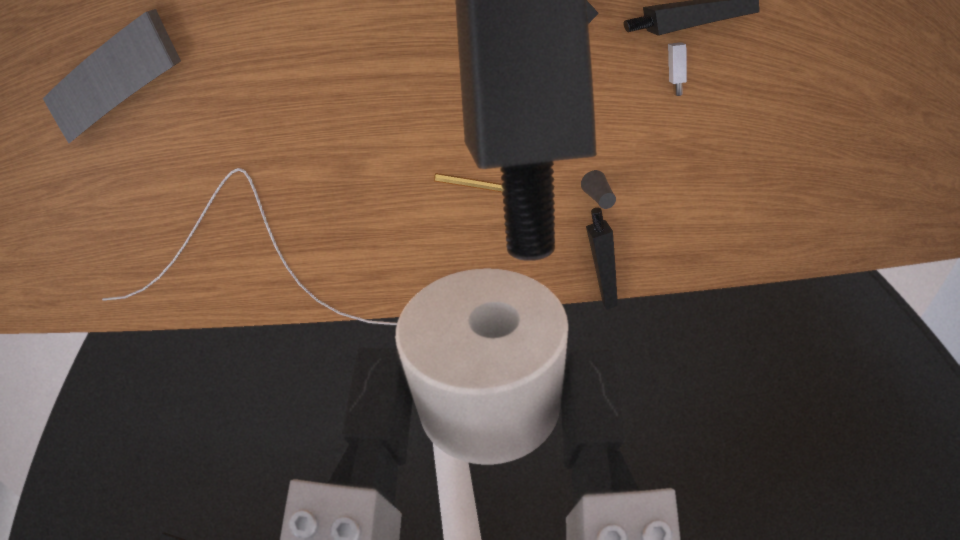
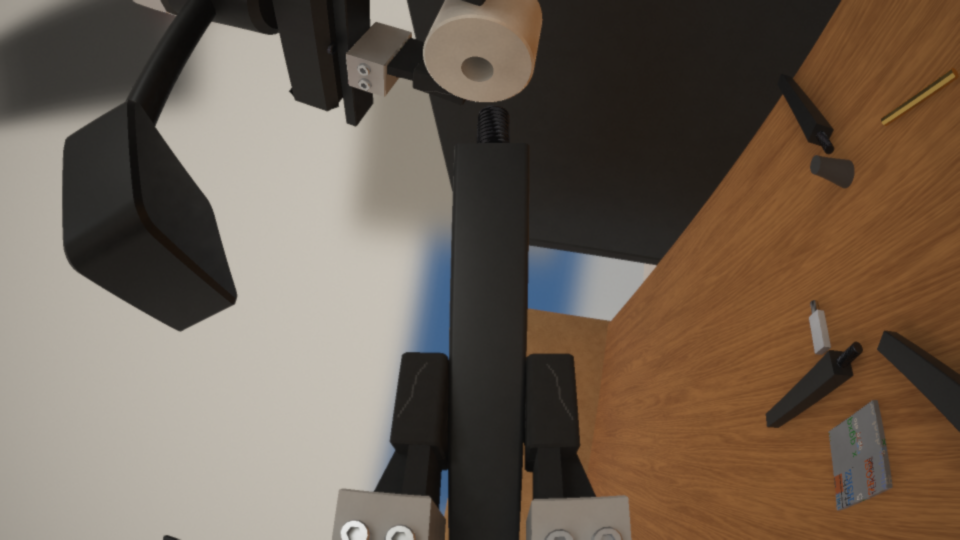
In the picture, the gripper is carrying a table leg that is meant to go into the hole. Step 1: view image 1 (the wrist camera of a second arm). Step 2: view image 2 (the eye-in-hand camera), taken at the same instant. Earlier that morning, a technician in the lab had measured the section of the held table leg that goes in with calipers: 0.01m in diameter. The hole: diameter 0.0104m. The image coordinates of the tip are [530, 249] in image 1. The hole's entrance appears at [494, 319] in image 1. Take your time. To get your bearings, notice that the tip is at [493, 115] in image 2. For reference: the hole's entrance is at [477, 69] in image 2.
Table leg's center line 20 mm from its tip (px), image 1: [526, 153]
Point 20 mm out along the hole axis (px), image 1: [488, 238]
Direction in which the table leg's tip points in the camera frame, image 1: [0.08, 0.85, 0.51]
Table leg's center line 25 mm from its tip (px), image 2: [492, 177]
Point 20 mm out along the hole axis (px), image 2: [464, 111]
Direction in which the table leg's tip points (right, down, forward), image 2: [0.02, -0.90, 0.44]
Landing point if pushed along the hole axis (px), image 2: [499, 93]
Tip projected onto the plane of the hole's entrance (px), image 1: [531, 290]

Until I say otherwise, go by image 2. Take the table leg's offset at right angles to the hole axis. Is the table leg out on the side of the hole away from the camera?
Yes

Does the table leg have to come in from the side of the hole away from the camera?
Yes

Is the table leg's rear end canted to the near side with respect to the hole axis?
Yes

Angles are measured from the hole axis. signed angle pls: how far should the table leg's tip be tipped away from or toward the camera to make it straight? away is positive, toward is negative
-2°

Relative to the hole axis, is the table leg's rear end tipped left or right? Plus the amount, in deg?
8 degrees right

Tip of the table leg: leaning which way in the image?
Left
